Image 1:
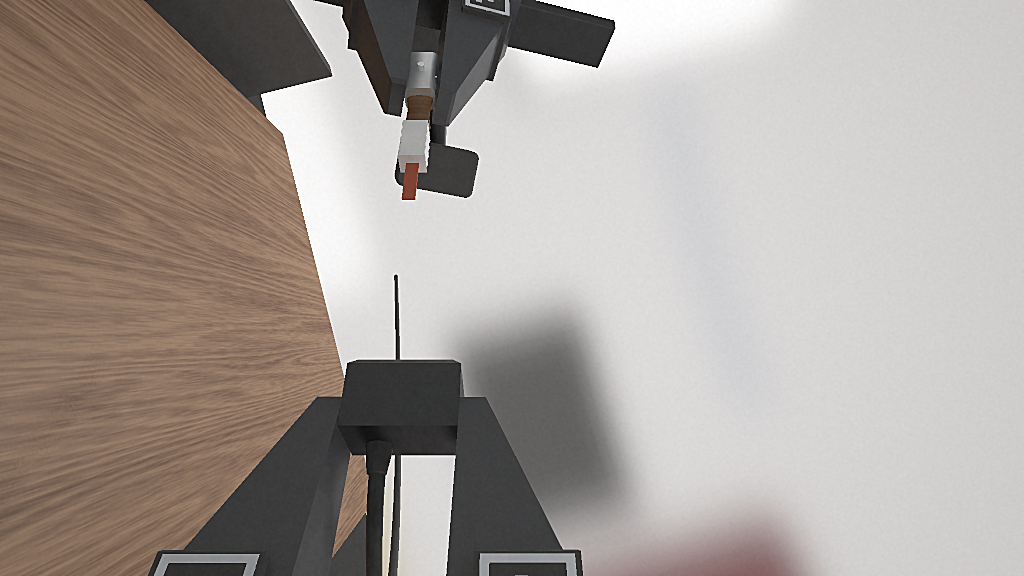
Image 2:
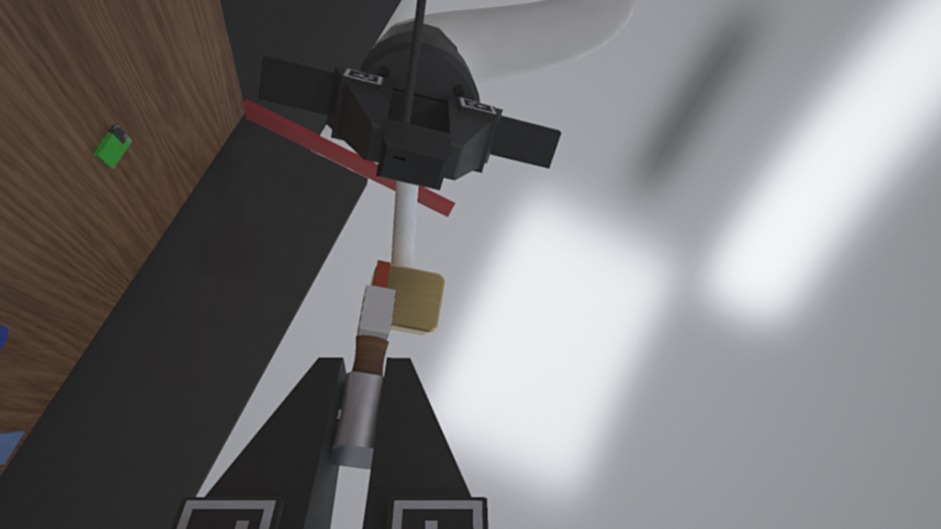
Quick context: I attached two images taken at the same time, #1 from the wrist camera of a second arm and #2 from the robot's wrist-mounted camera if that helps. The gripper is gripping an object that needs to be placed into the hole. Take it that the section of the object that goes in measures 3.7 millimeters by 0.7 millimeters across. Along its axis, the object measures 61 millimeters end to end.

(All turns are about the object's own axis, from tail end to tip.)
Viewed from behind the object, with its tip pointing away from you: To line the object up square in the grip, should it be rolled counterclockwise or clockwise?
counterclockwise
